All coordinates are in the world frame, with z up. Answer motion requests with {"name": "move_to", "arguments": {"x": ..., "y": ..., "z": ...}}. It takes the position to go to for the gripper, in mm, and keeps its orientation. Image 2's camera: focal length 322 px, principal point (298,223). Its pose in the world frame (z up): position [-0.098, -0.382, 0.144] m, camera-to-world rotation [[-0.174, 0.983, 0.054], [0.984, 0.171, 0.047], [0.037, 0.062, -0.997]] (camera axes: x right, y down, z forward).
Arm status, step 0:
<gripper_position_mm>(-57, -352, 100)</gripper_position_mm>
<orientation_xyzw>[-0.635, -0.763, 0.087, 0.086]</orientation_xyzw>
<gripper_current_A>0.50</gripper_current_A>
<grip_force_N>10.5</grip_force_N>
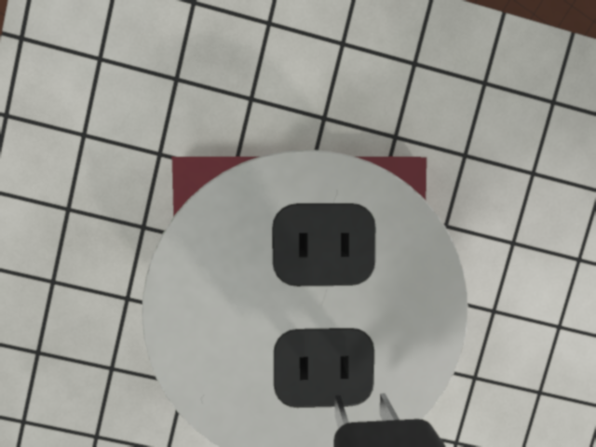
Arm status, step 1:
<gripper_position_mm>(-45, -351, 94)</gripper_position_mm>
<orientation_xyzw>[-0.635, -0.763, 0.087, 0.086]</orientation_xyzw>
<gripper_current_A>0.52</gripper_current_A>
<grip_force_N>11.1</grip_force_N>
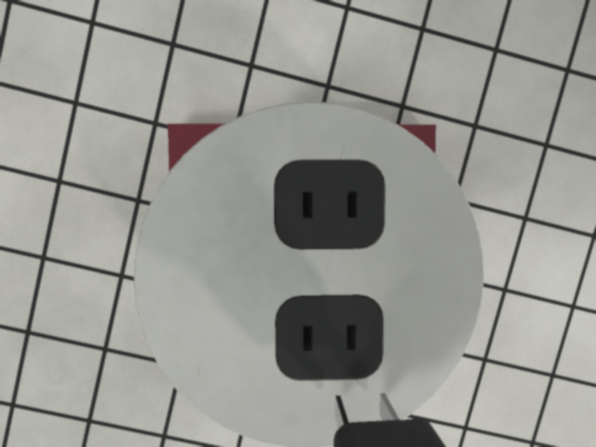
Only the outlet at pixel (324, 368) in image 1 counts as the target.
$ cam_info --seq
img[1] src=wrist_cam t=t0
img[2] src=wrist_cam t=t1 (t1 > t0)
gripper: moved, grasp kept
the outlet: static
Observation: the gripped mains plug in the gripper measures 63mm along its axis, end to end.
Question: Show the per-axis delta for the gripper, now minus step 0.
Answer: (12, 1, -6)

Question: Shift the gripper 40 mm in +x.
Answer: {"name": "move_to", "arguments": {"x": -5, "y": -351, "z": 94}}
